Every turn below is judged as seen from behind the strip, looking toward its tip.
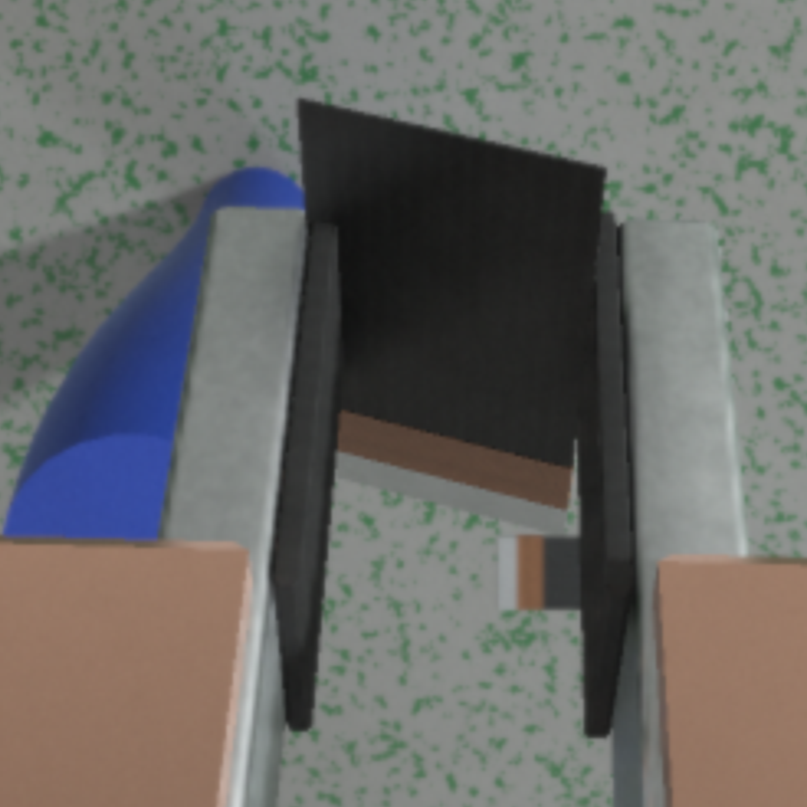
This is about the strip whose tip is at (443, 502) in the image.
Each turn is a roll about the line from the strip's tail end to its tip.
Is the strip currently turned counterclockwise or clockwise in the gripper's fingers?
Clockwise
